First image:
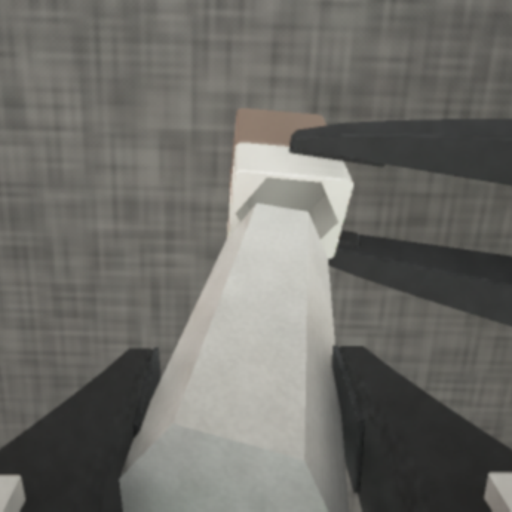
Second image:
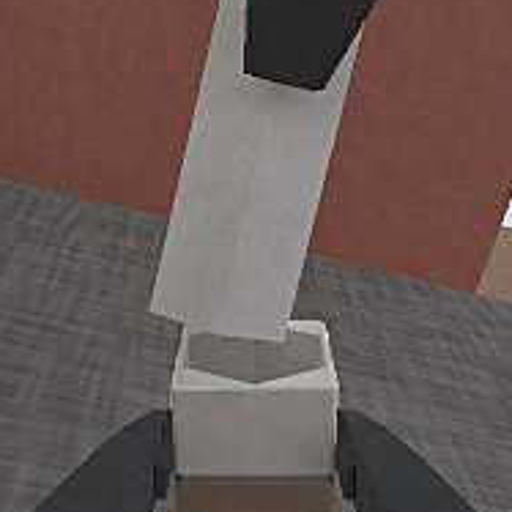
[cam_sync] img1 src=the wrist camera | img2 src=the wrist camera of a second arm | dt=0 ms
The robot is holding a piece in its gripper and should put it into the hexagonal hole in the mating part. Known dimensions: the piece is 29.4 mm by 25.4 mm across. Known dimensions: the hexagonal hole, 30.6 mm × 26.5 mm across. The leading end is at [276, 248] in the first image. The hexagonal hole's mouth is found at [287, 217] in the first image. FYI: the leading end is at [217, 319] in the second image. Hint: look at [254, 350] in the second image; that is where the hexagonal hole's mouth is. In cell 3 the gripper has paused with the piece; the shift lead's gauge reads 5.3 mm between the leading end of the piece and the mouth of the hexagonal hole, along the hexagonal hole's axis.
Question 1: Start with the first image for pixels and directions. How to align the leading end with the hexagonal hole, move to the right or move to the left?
Right
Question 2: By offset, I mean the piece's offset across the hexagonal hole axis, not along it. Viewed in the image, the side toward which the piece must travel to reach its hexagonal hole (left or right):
Right
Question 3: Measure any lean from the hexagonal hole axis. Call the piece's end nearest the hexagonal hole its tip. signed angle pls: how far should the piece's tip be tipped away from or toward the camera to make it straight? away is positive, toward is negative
-16°
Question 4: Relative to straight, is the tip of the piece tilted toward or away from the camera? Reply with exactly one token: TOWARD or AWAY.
AWAY
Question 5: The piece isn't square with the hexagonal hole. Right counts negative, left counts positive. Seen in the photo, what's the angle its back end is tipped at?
7°
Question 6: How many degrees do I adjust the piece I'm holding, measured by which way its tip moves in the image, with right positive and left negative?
-7°
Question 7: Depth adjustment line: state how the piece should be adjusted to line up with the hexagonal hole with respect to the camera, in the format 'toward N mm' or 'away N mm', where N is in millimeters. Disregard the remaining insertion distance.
toward 6.4 mm
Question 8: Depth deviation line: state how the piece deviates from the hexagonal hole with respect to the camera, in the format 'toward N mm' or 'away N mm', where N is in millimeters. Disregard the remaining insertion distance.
away 6.4 mm
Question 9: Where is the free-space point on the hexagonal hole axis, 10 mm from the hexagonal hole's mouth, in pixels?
[290, 240]
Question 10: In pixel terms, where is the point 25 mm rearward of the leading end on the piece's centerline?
[267, 297]
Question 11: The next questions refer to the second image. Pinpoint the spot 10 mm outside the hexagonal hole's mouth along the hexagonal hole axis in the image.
[254, 301]
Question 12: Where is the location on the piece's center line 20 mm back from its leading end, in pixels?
[241, 219]
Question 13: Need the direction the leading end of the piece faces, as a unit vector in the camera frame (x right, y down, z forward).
[-0.24, 0.96, 0.13]
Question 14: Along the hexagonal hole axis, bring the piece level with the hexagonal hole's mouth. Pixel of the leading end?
[217, 345]
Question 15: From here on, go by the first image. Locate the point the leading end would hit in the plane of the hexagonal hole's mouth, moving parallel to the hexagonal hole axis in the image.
[274, 236]
